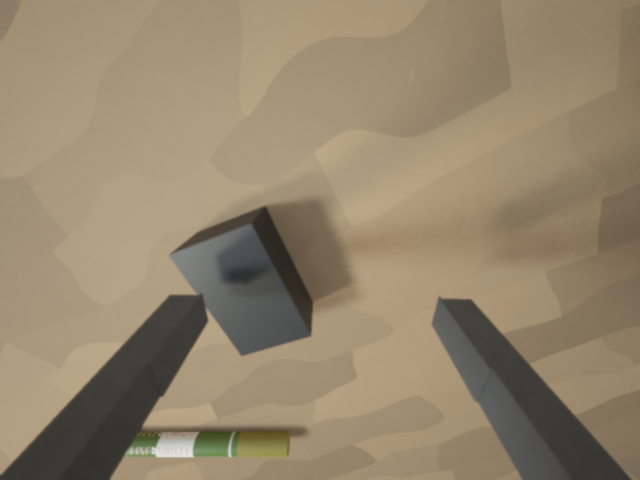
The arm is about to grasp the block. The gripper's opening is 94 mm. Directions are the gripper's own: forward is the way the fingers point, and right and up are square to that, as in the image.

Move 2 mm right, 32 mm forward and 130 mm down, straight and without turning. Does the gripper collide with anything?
No.

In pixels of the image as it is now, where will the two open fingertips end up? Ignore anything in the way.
(258, 415) and (383, 417)
